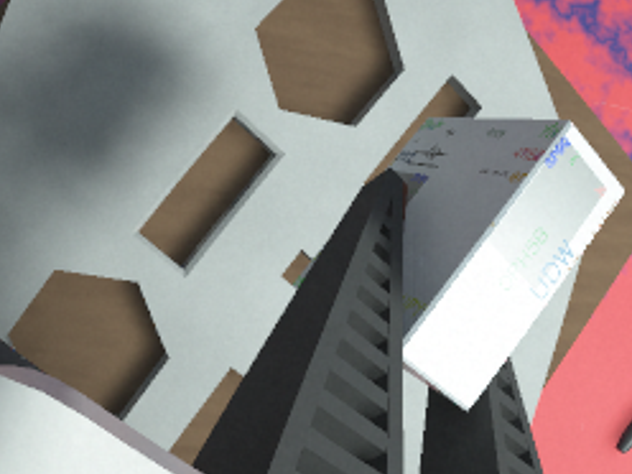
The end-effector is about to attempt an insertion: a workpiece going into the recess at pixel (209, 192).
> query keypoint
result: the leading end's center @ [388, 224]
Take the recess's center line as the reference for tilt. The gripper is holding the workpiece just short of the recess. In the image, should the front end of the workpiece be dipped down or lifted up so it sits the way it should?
down

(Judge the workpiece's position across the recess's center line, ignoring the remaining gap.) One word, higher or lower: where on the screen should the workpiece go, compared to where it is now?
higher

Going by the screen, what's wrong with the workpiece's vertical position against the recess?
It's low

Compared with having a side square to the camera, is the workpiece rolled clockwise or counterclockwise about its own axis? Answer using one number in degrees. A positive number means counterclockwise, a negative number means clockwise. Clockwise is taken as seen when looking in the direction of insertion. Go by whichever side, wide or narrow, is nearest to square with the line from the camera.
-23

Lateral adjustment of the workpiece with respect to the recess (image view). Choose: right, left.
Left

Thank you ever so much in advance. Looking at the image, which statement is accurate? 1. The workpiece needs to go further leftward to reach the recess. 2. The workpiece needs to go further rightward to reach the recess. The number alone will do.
1

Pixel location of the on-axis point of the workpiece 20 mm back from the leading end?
[435, 239]

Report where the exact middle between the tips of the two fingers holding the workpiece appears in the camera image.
[423, 223]

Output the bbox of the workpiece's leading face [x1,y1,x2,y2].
[295, 121, 473, 328]

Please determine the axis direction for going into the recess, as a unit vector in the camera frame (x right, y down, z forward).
[-0.51, -0.08, 0.86]

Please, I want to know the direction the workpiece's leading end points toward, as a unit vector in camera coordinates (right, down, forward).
[-0.51, -0.13, 0.85]

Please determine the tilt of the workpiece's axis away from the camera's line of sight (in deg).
26

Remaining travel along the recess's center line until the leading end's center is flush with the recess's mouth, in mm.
Unclear when looking along the axis: probably 65 to 88 mm. A look from the side would settle it.

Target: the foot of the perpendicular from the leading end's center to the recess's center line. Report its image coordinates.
[291, 211]

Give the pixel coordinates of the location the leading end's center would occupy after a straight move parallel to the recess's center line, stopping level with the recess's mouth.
[274, 201]
